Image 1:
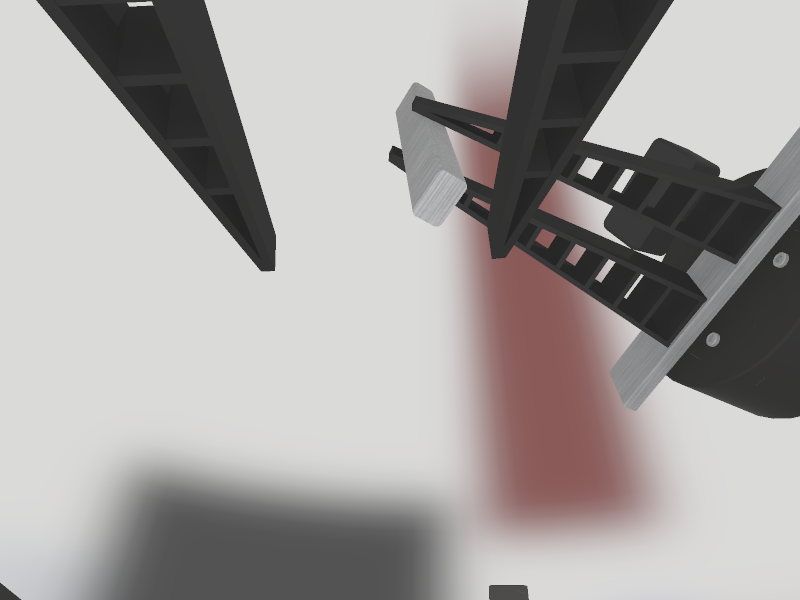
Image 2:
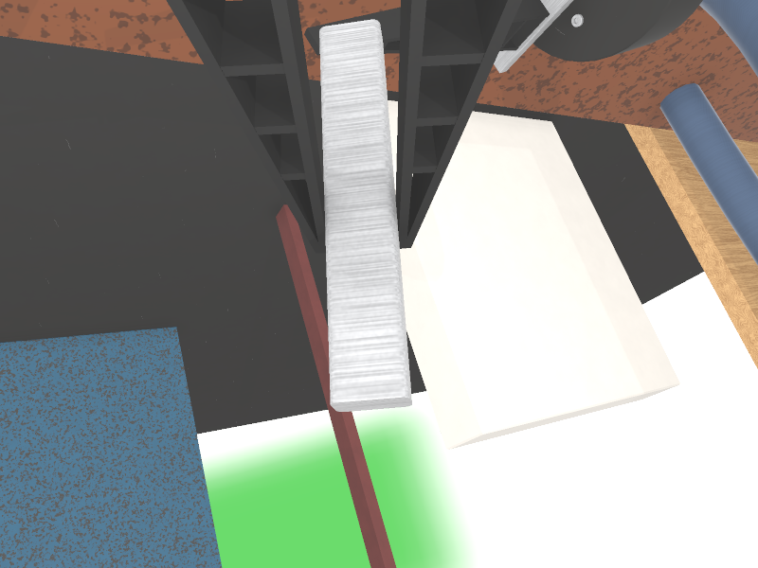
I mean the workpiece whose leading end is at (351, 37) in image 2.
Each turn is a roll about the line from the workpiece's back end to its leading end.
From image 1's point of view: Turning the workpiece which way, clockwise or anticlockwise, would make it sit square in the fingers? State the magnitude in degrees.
Anticlockwise, 7°
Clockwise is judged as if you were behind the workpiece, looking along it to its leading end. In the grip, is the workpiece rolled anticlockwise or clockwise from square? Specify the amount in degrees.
Anticlockwise, 7°
